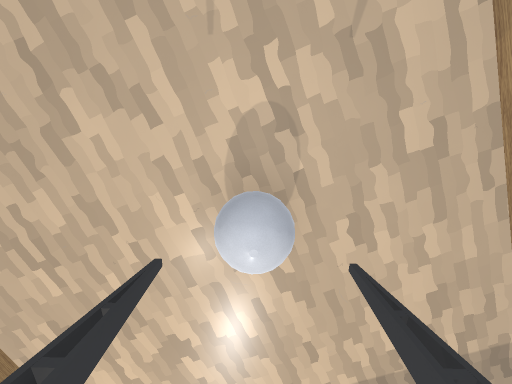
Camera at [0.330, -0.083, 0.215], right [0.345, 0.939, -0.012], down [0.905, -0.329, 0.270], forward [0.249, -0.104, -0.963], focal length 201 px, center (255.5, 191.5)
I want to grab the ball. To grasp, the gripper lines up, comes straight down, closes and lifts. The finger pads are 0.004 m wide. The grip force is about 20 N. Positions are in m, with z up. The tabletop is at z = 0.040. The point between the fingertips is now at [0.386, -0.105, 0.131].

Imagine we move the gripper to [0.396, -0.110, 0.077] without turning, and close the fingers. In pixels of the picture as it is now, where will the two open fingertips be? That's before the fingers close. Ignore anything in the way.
[195, 231] and [315, 234]

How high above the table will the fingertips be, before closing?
0.037 m

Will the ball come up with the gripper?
Yes.
